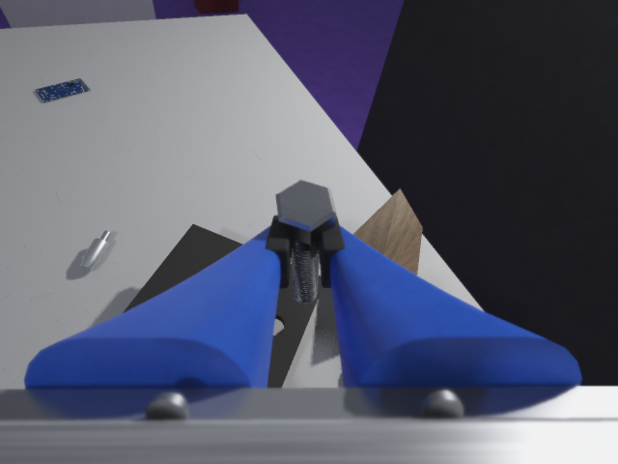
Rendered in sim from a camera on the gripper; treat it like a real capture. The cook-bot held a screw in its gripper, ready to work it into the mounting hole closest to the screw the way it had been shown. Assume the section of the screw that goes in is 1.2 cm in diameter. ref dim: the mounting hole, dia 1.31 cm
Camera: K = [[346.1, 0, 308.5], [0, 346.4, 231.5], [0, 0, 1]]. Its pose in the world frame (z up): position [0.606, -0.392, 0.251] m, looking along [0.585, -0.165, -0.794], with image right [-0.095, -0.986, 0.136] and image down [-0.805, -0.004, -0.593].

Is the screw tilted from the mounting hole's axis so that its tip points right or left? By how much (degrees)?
right, 7°
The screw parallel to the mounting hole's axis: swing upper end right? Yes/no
yes
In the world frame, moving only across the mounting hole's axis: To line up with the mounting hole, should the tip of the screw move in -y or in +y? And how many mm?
+y, 13.3 mm
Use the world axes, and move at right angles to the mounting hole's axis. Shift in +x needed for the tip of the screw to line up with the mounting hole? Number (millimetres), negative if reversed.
+1.9
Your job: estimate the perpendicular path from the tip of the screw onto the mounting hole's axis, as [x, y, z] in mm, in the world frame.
[1.9, 13.3, 0.0]
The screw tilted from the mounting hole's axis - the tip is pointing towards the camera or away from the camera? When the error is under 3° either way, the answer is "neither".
away
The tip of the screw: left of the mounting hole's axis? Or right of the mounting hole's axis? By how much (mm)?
right, 13.3 mm
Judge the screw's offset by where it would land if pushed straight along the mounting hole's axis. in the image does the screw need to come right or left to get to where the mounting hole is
left
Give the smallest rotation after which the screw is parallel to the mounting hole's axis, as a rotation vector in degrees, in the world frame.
[8, 3, 0]
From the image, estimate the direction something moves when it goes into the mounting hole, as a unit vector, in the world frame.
[0.00, 0.00, -1.00]
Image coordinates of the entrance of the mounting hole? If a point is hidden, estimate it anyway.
(274, 324)
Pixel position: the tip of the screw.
(305, 293)
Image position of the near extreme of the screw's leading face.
(303, 304)
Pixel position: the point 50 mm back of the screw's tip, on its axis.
(305, 243)
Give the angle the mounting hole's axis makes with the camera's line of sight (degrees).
22°
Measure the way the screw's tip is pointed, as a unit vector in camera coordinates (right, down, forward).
[-0.01, 0.54, 0.84]
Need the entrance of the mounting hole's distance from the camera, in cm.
21.9 cm
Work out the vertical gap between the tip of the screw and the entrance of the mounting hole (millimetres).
44.9 mm
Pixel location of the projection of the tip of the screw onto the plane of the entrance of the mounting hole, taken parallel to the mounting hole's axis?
(296, 327)
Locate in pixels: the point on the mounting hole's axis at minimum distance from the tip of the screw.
(279, 291)
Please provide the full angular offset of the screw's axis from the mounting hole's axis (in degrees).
8°
